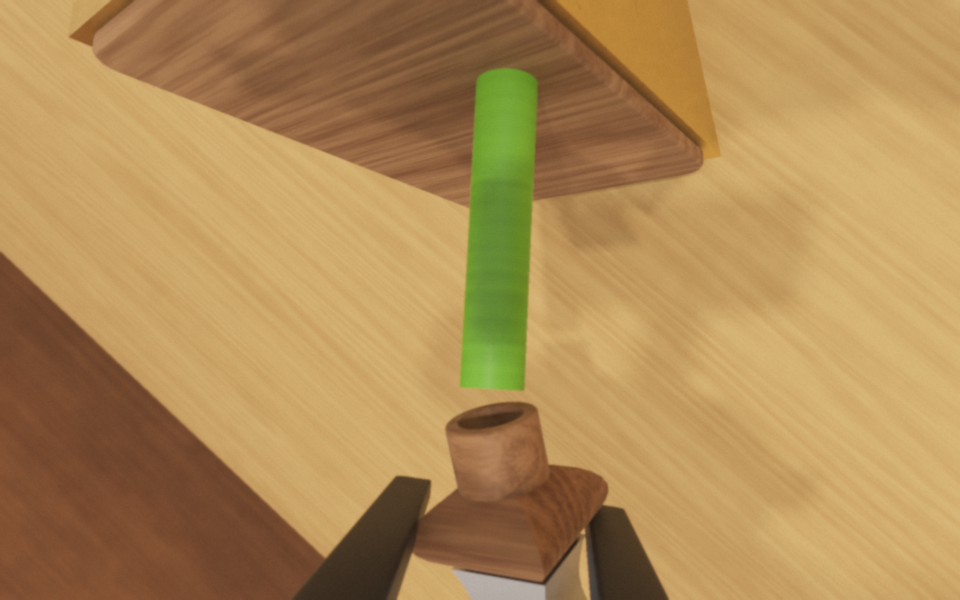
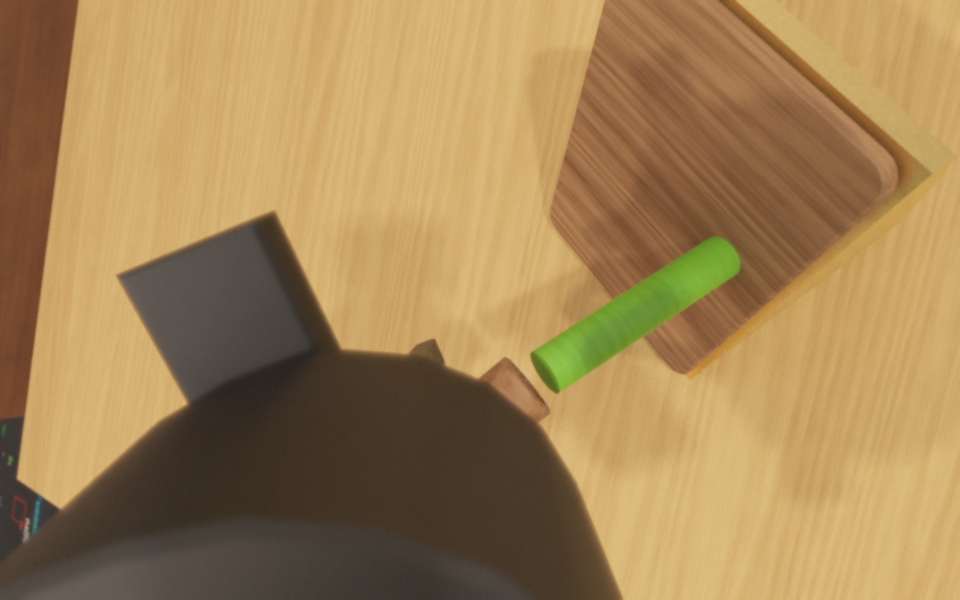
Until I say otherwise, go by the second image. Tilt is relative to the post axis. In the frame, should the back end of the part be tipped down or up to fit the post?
up
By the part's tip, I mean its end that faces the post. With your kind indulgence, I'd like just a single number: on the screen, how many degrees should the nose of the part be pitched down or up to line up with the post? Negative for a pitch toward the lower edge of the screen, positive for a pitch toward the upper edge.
-6.0°
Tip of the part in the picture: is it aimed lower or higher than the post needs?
higher
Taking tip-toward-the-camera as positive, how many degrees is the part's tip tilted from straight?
19.4 degrees
